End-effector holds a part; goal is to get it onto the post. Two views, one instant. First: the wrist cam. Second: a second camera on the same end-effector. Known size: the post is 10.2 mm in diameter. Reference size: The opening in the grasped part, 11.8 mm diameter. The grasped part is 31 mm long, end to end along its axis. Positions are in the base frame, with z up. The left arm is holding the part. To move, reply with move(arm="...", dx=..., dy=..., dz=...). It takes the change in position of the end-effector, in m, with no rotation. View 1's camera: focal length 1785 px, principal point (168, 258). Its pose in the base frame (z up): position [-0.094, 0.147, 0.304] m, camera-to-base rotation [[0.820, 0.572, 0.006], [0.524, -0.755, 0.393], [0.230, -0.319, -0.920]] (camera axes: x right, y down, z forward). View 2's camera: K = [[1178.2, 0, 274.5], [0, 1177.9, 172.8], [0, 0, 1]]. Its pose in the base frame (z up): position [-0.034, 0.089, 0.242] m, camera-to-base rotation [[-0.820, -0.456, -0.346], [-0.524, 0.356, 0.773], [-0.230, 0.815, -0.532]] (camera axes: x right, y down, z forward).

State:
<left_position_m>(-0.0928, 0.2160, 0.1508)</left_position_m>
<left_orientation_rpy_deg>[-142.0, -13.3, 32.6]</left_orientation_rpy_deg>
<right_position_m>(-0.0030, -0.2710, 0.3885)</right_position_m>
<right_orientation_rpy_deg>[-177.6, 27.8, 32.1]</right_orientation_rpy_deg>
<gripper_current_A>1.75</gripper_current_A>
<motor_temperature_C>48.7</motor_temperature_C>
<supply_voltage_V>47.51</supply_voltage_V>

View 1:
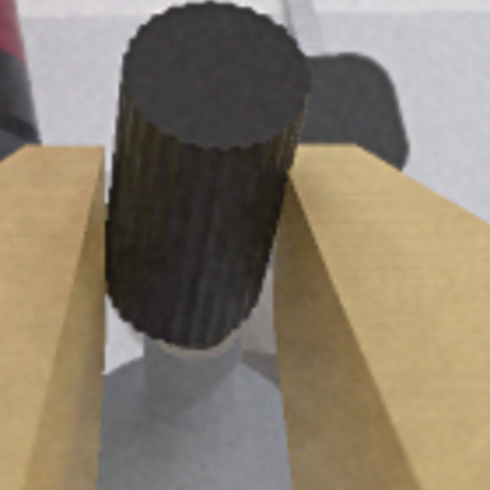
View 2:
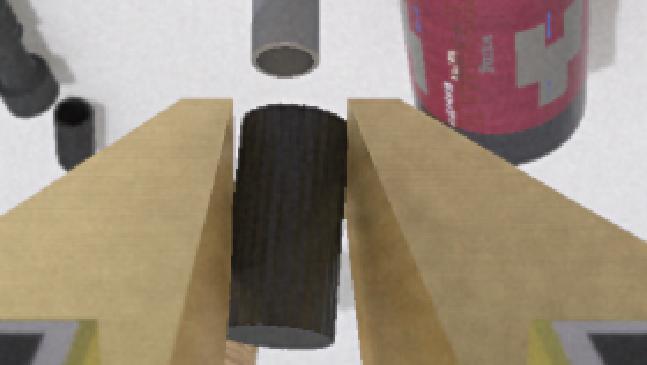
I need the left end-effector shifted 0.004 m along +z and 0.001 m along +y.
move(arm="left", dx=0.0000, dy=0.0010, dz=0.0040)
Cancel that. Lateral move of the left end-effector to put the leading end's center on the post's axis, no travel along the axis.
move(arm="left", dx=0.0007, dy=0.0019, dz=0.0002)
